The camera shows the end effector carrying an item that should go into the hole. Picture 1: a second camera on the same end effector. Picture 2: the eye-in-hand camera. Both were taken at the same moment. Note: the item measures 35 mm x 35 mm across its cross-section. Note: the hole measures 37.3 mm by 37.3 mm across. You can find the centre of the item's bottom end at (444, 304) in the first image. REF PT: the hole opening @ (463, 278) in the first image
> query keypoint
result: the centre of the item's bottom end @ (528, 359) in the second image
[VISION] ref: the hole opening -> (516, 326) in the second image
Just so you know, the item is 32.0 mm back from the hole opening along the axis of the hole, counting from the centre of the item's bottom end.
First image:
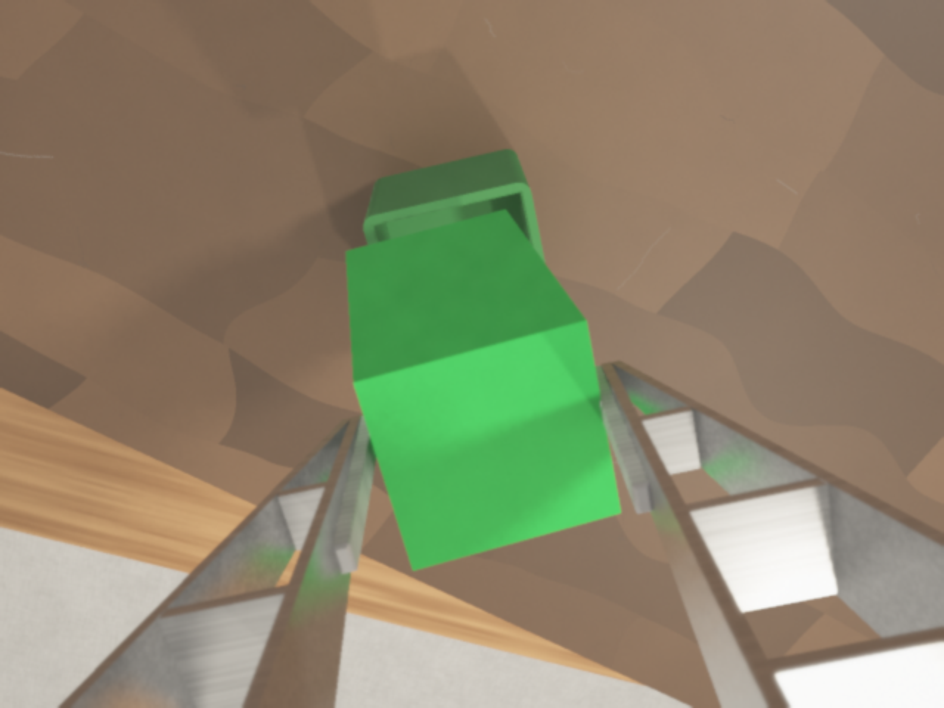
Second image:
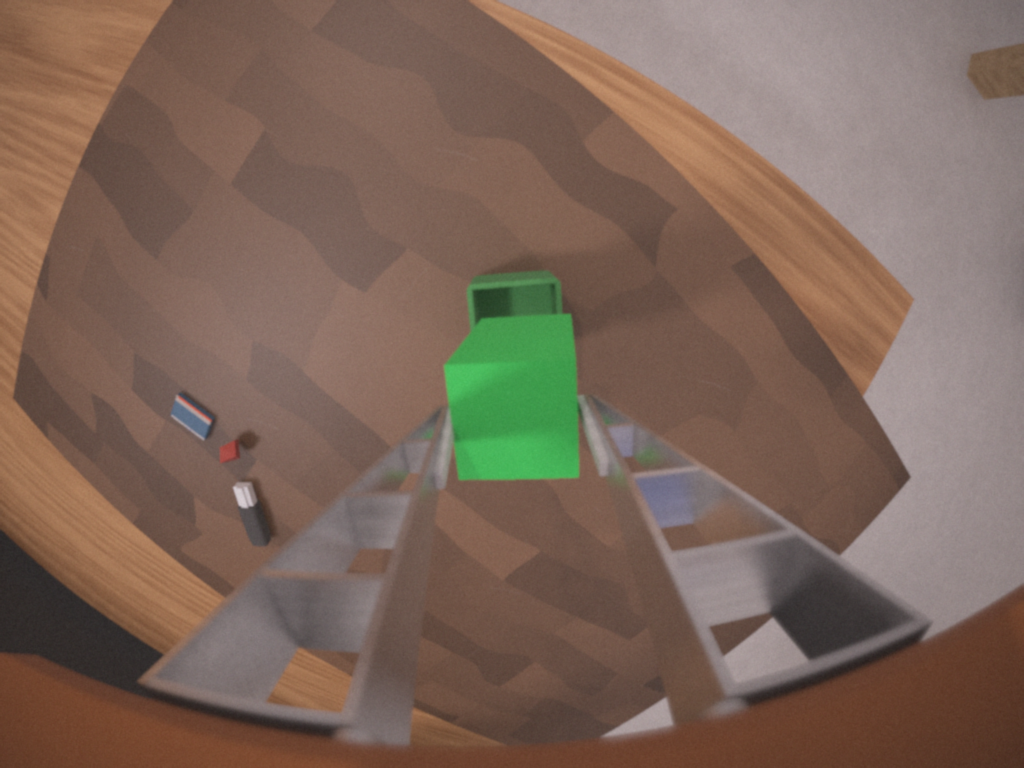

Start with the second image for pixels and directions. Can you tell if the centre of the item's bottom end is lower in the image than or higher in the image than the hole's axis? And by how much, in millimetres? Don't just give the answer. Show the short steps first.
Tip at (528, 359), hole at (516, 326)
Gap along the axis ≈ 32.0 mm
Pushed straight in, it lands at (525, 340)
Its miss has a component of 13.6 px down in the image
Scale that way ≈ 2.12 px/mm
Offset = 13.6 / 2.12 = 6.4 mm
Answer: 6.4 mm lower
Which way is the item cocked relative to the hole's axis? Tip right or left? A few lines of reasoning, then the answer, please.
Tip at (528, 359)
50 mm back along its center line: (518, 404)
If it were straight, that would be at (537, 404)
The difference has a component of 19.1 px left
At about 3.32 px/mm, that's 19.1 / 3.32 = 5.8 mm
Its back end leans asin(5.8 / 50) = 7° that way, so its tip points right
Answer: right
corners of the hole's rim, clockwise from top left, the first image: (373, 226), (520, 192), (547, 328), (410, 358)
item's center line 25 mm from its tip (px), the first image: (460, 349)
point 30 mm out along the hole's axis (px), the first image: (466, 325)
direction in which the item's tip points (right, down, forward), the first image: [-0.15, -0.40, 0.90]
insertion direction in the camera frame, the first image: [-0.04, -0.43, 0.90]
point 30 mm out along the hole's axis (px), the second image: (518, 342)
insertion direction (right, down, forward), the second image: [-0.02, -0.31, 0.95]
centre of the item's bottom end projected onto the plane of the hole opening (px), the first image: (443, 257)
